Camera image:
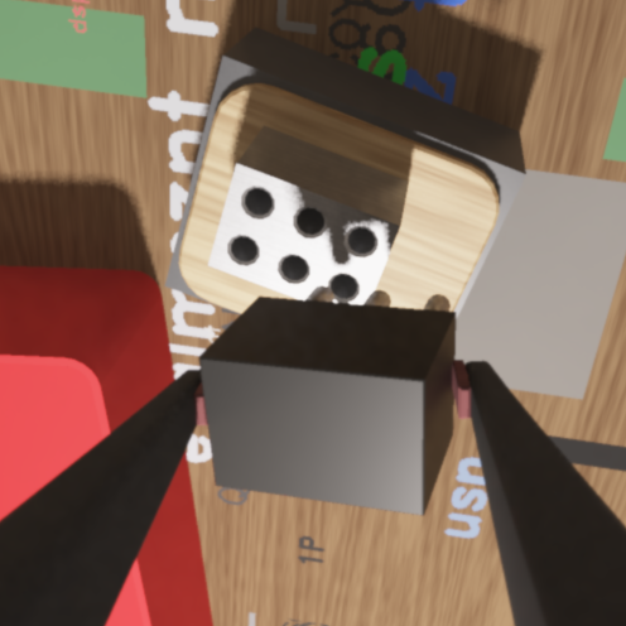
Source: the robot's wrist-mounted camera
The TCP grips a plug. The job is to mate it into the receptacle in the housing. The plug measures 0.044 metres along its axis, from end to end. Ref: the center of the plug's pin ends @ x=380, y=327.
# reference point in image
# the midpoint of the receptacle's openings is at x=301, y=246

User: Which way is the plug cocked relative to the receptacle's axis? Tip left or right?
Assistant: right
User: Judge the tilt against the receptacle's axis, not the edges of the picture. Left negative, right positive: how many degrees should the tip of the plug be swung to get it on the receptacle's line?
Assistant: -10°
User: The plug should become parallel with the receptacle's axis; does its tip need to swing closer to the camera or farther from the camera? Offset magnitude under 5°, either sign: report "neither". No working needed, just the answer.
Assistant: neither
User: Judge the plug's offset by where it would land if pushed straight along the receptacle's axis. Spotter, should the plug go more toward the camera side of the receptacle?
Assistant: Yes
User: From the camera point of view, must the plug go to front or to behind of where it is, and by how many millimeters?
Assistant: To front, 2.3 mm
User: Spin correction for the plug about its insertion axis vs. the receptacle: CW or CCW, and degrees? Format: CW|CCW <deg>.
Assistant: CW 22
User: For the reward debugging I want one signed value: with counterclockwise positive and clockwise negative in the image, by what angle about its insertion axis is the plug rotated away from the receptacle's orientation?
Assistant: 22°
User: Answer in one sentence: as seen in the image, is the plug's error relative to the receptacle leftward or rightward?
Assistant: Its error is rightward.
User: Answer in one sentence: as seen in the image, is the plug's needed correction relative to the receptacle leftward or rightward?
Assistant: Its needed correction is leftward.
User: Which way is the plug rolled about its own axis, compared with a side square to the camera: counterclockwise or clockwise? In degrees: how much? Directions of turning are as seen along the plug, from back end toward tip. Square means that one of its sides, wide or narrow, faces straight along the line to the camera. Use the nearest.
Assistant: counterclockwise, 30°
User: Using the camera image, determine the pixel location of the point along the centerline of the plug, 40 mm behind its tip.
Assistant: x=319, y=424
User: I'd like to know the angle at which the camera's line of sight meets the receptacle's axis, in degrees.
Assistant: 25°
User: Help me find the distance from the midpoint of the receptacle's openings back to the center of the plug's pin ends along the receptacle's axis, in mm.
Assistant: 21.2 mm
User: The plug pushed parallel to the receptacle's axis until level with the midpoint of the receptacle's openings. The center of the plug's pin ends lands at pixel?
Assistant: x=388, y=282
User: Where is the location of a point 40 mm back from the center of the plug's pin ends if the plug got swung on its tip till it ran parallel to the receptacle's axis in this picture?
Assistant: x=358, y=443
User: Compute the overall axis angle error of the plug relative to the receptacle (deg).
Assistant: 10°
